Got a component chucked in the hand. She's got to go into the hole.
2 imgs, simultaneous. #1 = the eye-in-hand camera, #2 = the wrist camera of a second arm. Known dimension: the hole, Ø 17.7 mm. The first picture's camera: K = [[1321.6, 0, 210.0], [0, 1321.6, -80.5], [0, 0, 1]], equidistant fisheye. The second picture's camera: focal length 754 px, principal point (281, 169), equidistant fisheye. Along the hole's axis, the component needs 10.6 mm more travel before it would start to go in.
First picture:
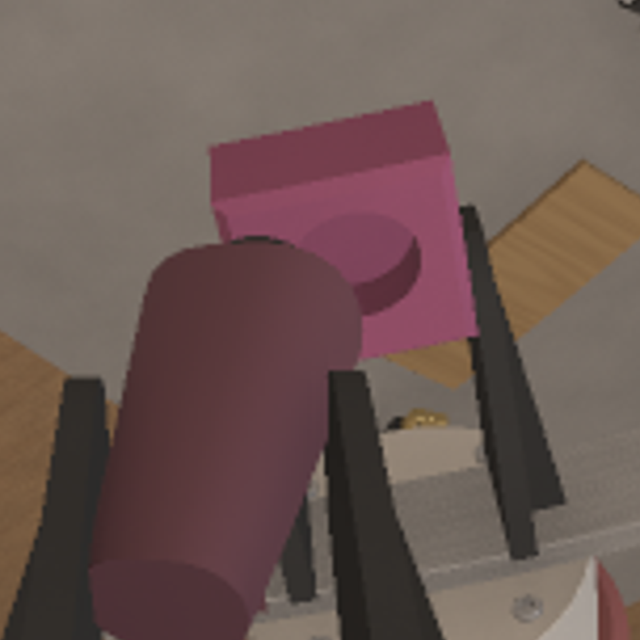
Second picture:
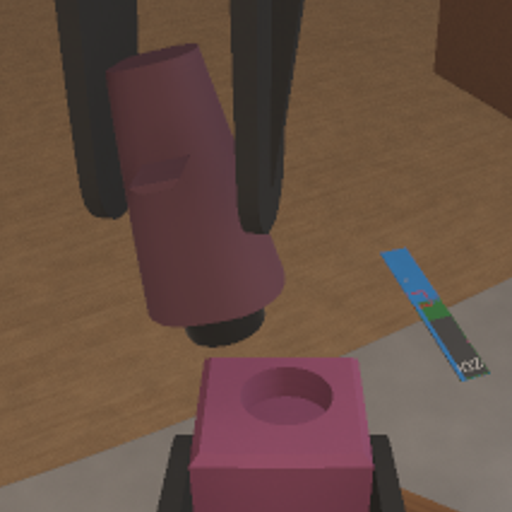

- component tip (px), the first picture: (264, 284)
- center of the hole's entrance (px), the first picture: (356, 266)
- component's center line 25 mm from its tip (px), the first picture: (223, 417)
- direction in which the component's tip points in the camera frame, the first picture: [0.21, -0.36, 0.91]
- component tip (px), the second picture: (226, 325)
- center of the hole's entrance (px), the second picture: (286, 394)
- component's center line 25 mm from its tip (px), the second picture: (192, 207)
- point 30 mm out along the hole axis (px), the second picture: (287, 256)
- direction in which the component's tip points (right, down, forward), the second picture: [0.21, 0.92, 0.33]
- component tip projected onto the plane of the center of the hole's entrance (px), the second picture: (228, 369)
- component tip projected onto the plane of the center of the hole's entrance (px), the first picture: (260, 236)
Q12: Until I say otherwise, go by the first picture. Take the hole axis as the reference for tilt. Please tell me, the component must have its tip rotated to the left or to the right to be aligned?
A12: To the left.
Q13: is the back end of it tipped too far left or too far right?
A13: left
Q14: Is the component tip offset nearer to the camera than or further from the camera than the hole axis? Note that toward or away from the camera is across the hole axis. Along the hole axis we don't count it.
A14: nearer
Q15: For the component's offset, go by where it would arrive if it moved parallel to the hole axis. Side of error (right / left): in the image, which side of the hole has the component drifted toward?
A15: Left
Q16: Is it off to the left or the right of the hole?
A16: left
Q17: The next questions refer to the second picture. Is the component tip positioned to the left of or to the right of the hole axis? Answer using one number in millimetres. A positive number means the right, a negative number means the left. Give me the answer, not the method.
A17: -11.1
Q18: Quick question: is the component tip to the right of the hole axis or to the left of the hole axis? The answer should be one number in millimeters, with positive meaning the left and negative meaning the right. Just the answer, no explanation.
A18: 11.1
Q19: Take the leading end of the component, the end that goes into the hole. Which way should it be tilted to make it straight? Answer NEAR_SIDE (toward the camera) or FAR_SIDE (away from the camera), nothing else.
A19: FAR_SIDE
